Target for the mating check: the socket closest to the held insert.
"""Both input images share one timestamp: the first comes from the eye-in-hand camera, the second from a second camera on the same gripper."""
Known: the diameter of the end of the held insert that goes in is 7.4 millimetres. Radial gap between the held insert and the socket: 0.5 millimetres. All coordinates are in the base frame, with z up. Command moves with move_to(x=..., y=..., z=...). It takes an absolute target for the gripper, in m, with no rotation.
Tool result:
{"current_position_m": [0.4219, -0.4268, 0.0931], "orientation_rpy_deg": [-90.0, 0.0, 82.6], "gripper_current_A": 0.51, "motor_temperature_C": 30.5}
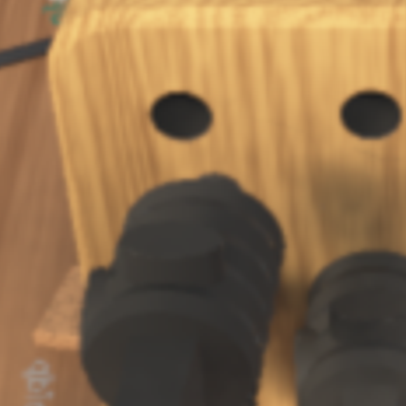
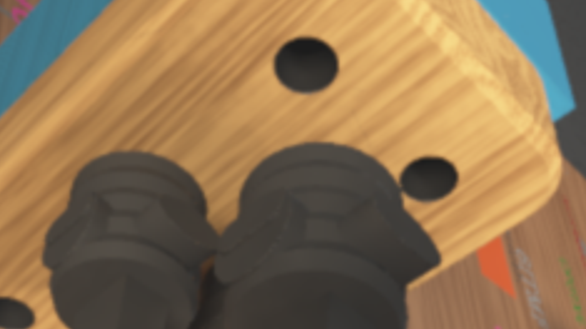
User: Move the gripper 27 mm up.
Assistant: move_to(x=0.4219, y=-0.4268, z=0.1201)
